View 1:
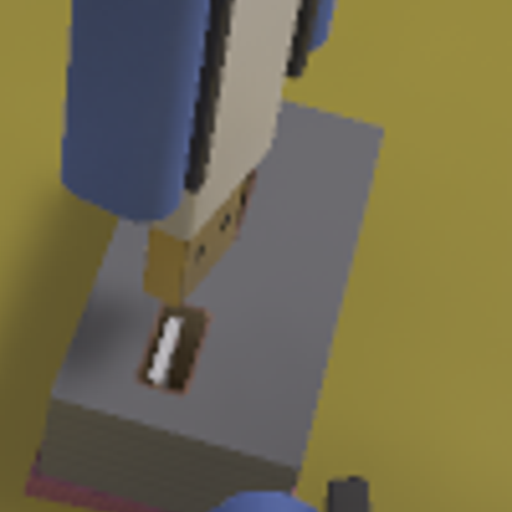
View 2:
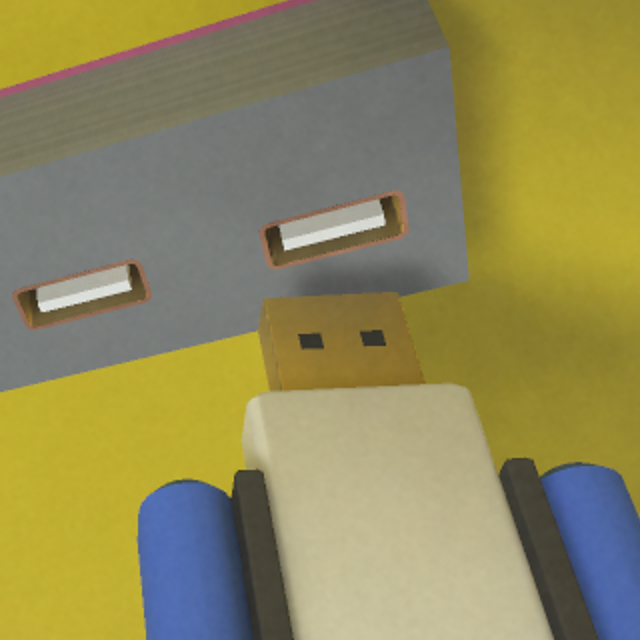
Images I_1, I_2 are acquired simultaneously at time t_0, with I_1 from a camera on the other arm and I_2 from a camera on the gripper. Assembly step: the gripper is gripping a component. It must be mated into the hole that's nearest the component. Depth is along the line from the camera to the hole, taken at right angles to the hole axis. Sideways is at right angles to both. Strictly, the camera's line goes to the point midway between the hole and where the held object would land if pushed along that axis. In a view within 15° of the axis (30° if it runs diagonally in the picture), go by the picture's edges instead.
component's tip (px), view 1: (187, 267)
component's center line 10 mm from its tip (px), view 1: (198, 196)
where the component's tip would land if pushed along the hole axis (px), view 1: (173, 329)
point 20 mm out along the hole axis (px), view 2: (375, 382)
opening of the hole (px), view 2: (333, 231)
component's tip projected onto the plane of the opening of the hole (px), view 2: (309, 243)
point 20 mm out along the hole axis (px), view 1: (206, 212)
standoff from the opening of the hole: 10 mm
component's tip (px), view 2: (326, 310)
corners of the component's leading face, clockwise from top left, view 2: (262, 296), (398, 289), (388, 324), (257, 330)
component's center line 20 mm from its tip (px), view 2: (371, 489)

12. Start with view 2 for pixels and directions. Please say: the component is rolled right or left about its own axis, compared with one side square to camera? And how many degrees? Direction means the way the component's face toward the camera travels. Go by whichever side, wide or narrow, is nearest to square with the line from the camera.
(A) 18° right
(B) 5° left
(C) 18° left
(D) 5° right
A

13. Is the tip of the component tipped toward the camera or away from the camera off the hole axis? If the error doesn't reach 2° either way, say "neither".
toward

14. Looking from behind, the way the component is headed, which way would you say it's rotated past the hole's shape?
Clockwise.

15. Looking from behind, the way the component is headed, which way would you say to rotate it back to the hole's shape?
Counterclockwise.
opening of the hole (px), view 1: (174, 346)

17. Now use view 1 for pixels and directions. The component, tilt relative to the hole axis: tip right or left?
right

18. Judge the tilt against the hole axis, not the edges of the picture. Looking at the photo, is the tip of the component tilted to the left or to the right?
To the right.

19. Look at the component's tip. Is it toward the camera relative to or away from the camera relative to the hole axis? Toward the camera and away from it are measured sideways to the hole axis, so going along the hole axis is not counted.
away

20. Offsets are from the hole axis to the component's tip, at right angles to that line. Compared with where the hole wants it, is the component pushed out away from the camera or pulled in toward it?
Pushed out

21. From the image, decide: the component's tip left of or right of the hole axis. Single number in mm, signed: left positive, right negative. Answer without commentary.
1

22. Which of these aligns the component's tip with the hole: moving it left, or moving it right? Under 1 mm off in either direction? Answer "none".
none
